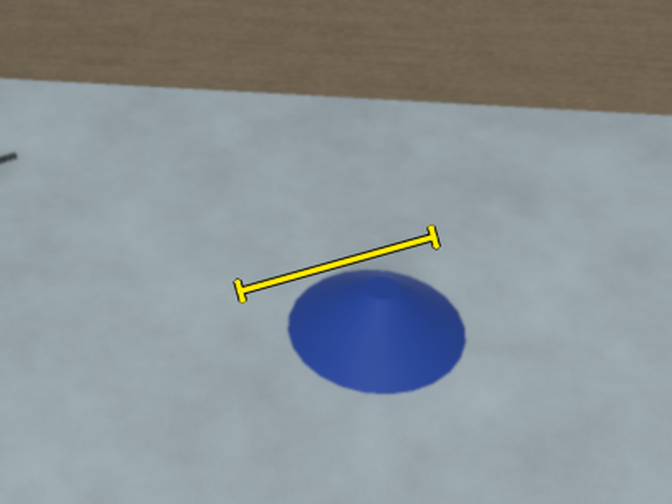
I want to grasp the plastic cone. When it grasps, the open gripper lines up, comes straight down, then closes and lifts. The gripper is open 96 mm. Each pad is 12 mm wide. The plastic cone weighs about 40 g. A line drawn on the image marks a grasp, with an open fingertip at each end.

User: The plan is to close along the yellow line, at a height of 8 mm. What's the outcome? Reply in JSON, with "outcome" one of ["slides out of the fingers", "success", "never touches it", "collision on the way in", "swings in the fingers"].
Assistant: {"outcome": "never touches it"}
